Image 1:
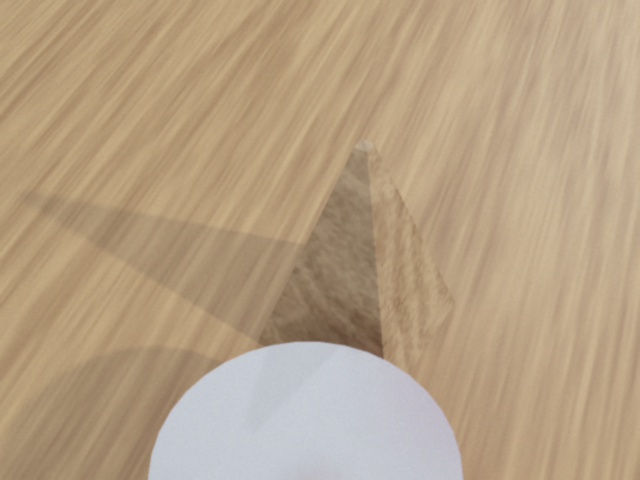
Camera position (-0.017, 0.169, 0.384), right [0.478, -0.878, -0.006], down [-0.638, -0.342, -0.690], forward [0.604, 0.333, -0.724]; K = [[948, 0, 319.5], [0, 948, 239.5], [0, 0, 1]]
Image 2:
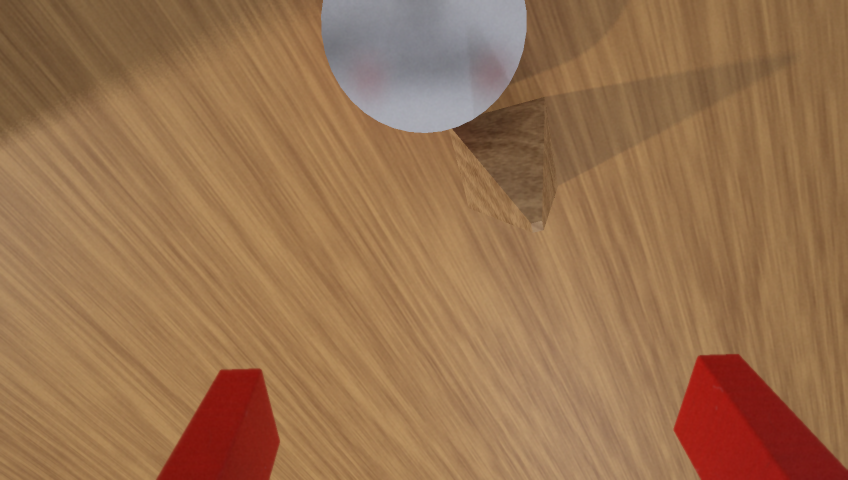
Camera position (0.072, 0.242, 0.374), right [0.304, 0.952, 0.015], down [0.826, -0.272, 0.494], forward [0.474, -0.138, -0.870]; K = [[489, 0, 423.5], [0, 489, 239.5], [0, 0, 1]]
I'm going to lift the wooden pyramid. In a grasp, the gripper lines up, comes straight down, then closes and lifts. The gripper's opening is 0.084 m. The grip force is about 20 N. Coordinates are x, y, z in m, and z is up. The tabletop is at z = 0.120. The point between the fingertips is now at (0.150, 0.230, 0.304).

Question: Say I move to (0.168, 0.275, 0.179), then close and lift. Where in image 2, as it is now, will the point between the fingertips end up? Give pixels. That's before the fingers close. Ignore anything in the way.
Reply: (558, 179)

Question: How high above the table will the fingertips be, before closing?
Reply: 0.059 m

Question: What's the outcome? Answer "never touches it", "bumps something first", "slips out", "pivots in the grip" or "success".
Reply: success
